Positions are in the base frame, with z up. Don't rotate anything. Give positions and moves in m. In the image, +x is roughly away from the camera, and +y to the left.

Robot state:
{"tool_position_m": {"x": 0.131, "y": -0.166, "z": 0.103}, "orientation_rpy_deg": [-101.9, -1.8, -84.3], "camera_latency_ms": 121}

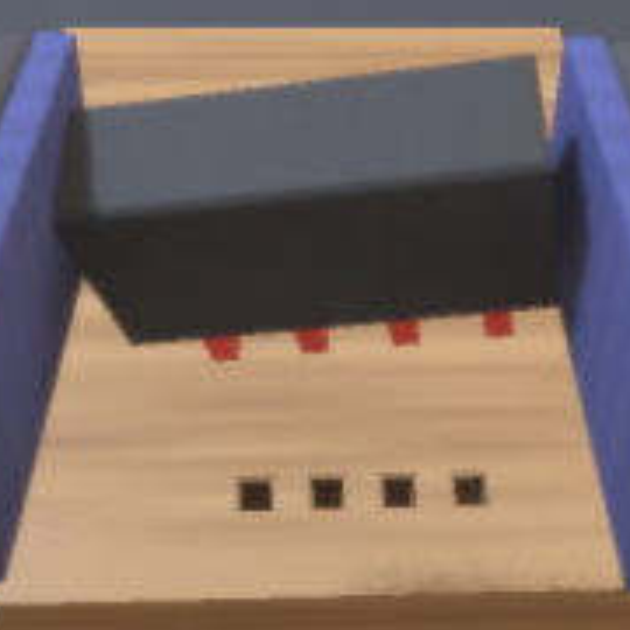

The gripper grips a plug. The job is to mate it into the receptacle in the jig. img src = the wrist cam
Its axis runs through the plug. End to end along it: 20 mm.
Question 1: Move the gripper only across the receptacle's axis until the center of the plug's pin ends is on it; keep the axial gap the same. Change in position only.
{"x": 0.003, "y": -0.001, "z": 0.000}
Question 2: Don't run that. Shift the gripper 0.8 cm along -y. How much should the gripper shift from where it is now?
{"x": 0.000, "y": -0.008, "z": 0.000}
